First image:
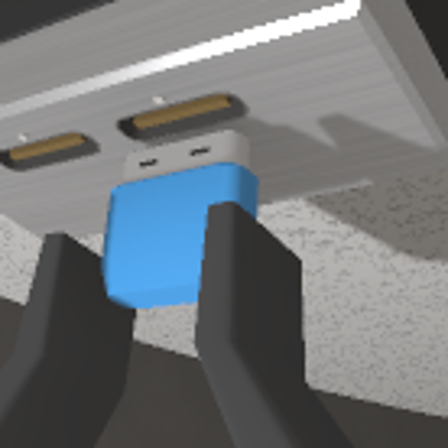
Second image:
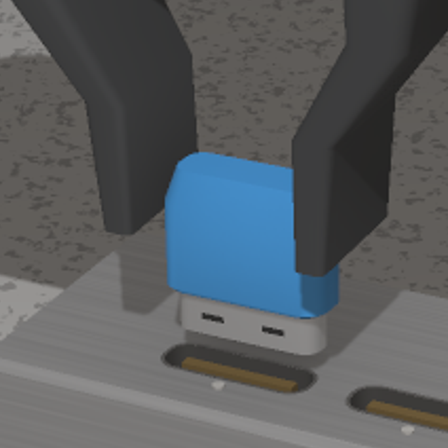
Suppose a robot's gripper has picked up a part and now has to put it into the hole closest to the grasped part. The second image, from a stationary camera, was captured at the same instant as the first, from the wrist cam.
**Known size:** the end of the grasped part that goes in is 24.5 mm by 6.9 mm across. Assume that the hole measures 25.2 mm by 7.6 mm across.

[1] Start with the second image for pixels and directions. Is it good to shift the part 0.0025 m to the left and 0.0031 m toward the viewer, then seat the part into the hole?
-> No. Swing the part's tail end 2° toward the viewer, pivoting on its leading end. Then make that move, and push it straight in.
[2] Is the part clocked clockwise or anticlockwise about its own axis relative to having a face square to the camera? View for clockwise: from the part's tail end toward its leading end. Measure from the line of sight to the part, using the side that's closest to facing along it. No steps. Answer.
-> clockwise
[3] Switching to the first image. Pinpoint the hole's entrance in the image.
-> [179, 118]
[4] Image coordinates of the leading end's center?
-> [186, 149]
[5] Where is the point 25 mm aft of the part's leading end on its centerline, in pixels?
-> [173, 282]
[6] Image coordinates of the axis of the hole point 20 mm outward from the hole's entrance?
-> [165, 220]
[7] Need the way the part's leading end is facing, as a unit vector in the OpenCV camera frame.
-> [0.02, -0.84, 0.54]
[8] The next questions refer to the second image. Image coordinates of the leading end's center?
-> [253, 334]
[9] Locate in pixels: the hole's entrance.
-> [238, 368]
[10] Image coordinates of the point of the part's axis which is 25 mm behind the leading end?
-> [250, 187]
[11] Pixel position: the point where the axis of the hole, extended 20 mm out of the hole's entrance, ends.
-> [233, 253]
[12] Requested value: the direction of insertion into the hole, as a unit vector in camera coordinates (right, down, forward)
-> [0.03, 0.83, 0.55]
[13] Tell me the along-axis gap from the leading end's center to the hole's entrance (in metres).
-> 0.0041 m
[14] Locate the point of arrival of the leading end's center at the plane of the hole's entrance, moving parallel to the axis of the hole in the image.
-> [254, 357]
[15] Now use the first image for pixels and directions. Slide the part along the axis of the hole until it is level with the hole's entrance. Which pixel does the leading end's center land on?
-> [188, 130]
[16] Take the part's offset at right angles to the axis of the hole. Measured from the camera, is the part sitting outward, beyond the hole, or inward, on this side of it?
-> Outward
